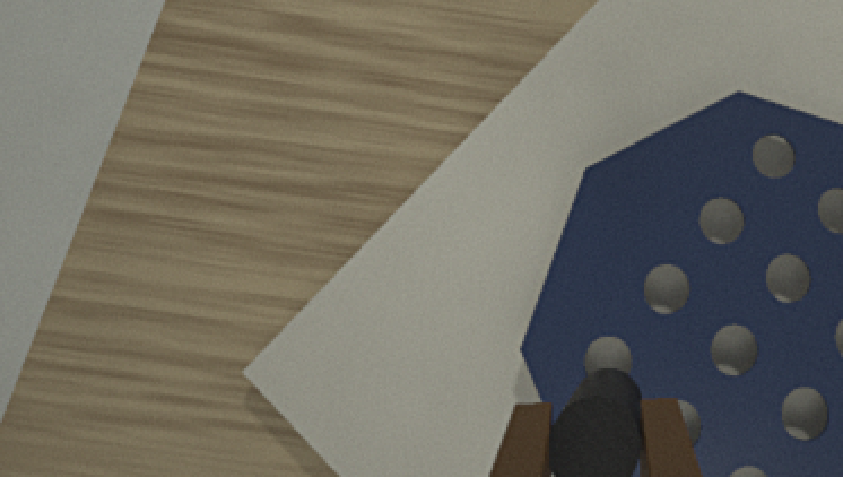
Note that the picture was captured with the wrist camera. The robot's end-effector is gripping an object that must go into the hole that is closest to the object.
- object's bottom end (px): (607, 406)
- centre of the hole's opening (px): (607, 362)
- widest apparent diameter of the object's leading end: 79 px
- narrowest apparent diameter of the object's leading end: 71 px
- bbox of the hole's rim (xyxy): [583, 336, 631, 388]
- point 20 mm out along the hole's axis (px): (604, 370)
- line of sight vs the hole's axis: 6.7 degrees
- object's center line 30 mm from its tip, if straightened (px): (597, 436)
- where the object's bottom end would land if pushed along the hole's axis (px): (622, 361)
